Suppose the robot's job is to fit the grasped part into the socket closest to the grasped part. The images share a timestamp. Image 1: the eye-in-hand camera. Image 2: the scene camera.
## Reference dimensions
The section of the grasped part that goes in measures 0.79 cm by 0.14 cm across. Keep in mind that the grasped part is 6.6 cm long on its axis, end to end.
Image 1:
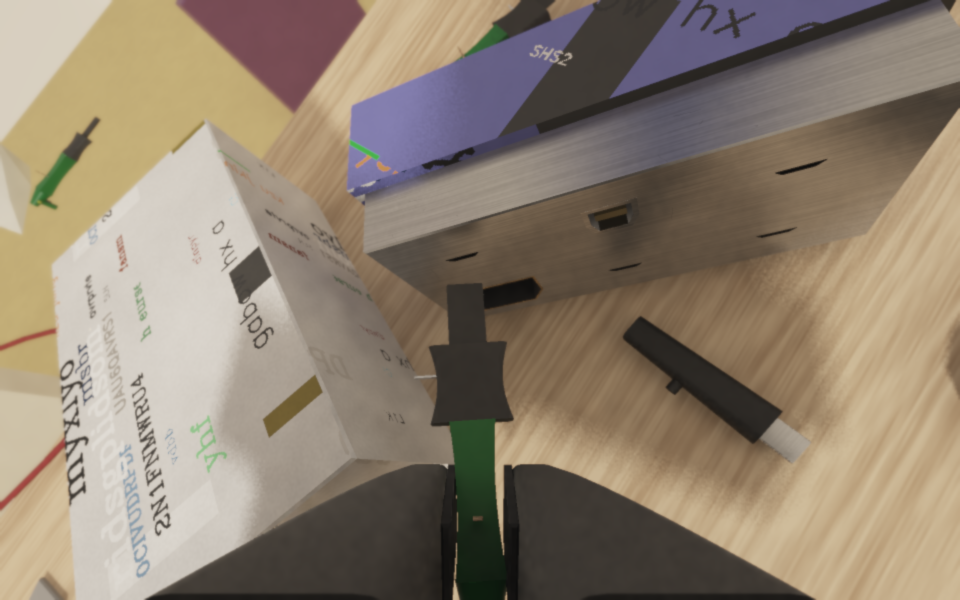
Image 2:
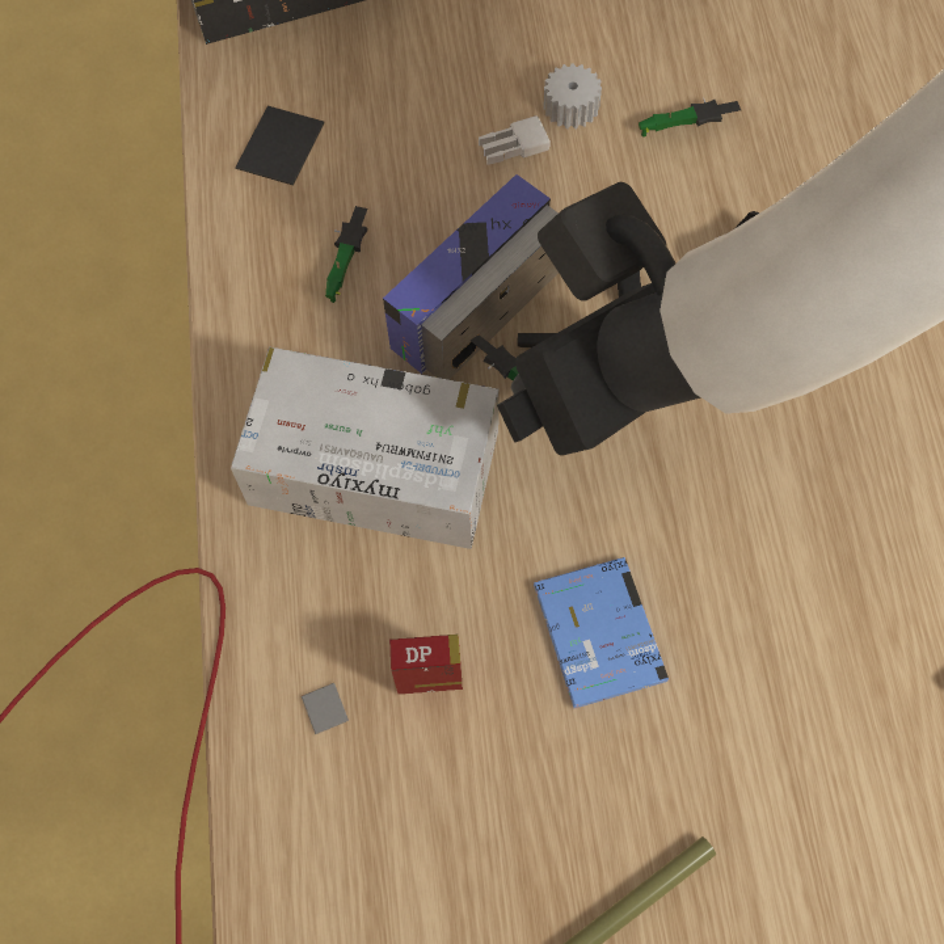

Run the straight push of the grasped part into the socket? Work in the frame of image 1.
Not yet. Twist the grasped part 23° anticlockwise, as seen from its back end. Then slide it straight in.
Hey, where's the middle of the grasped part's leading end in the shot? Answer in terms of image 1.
(464, 284)
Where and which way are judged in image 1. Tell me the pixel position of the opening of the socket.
(462, 257)
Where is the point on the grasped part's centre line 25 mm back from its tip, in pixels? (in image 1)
(471, 398)
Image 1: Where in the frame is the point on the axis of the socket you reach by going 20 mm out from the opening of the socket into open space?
(468, 341)
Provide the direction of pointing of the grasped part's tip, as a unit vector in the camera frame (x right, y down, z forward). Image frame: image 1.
[-0.07, -0.92, 0.38]
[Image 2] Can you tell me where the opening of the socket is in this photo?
(464, 331)
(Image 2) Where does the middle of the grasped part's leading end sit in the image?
(474, 338)
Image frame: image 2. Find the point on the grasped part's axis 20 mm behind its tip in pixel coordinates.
(500, 359)
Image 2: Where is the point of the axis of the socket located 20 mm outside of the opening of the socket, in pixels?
(491, 352)
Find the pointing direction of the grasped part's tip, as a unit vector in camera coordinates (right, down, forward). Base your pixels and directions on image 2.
[-0.74, -0.62, 0.28]
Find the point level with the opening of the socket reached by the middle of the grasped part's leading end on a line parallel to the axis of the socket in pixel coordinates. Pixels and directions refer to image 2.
(464, 331)
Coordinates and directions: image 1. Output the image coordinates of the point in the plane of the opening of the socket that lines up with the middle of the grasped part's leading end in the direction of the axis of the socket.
(462, 257)
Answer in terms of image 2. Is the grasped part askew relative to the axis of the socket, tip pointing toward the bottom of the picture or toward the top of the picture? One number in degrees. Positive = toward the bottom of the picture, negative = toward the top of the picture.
0
